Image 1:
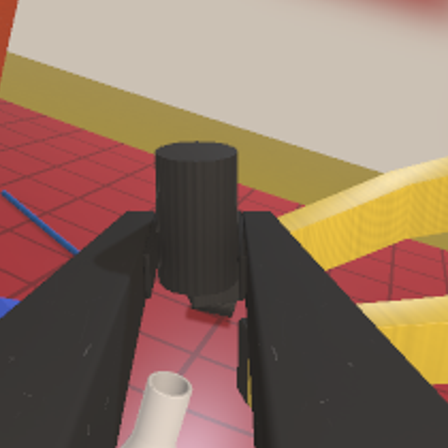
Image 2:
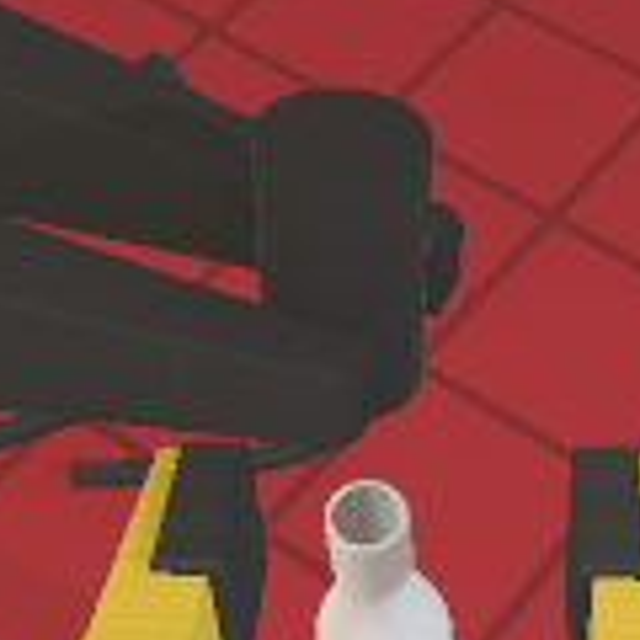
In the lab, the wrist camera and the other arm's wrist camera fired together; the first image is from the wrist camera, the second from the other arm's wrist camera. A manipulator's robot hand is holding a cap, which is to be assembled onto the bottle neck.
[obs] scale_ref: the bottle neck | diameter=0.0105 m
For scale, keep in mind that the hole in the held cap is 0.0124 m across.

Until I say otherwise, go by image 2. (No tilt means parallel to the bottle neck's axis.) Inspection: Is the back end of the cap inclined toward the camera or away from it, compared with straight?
The back end is inclined 13° away from the camera.
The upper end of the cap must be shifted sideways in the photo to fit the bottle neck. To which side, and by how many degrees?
Left, 7°
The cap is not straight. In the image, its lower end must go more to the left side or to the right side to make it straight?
right
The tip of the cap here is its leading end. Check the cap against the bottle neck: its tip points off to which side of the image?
Left
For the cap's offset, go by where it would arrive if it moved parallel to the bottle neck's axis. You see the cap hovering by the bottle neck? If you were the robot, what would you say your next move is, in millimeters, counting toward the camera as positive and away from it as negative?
+1 mm
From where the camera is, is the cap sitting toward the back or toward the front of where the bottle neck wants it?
back
